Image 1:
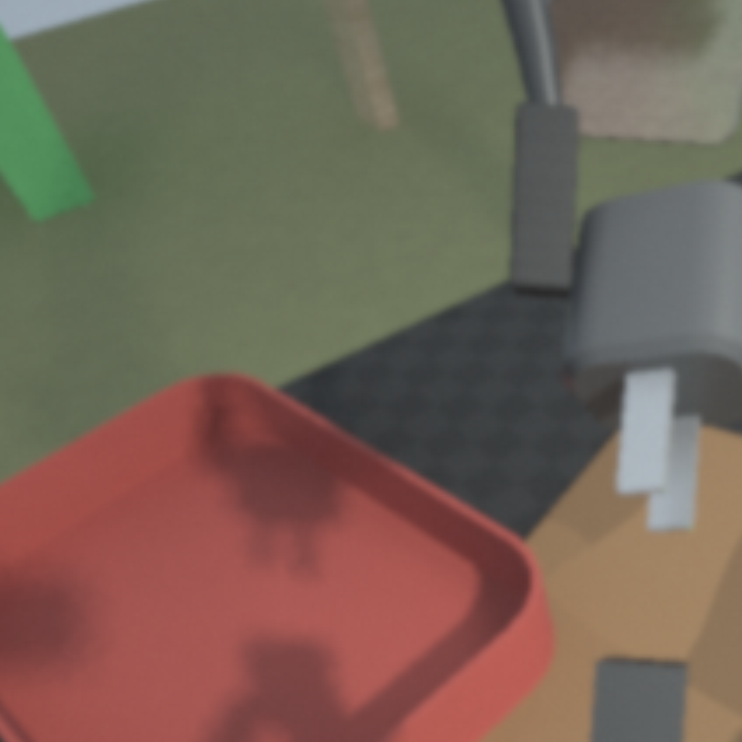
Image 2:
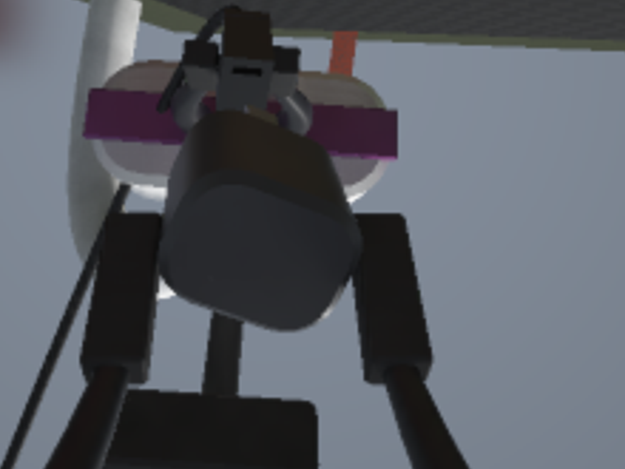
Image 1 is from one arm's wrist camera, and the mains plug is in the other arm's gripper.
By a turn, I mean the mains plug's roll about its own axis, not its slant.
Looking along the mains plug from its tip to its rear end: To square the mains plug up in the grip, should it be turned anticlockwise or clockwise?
Clockwise

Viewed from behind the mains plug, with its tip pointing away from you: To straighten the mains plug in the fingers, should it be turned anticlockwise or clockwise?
Anticlockwise
